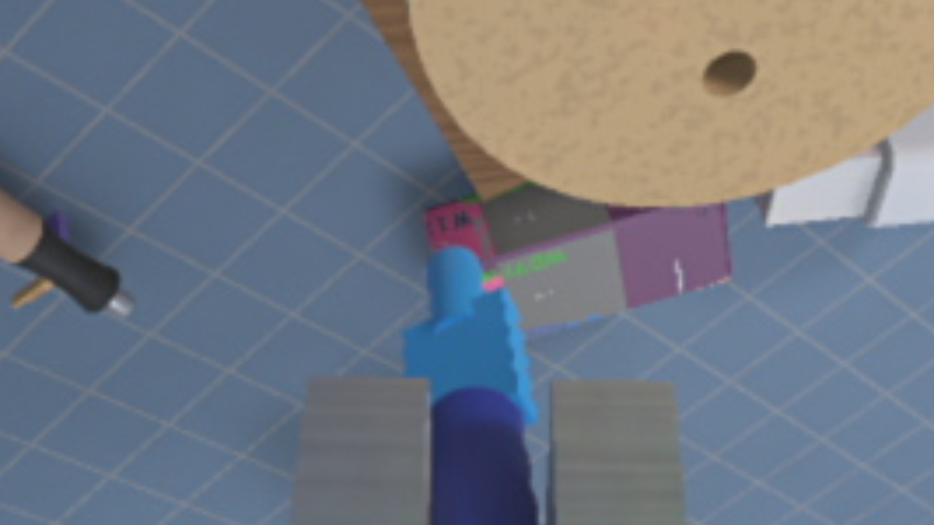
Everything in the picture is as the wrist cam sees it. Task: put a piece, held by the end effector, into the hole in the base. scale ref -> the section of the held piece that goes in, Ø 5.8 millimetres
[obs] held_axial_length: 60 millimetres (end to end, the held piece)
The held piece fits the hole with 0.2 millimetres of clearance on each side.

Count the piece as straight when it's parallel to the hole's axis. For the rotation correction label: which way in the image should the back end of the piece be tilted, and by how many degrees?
Right, 2°
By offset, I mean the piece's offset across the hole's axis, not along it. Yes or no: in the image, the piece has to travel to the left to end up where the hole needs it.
No
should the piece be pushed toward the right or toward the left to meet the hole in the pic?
toward the right
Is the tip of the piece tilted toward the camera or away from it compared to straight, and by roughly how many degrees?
Away from the camera, 19°
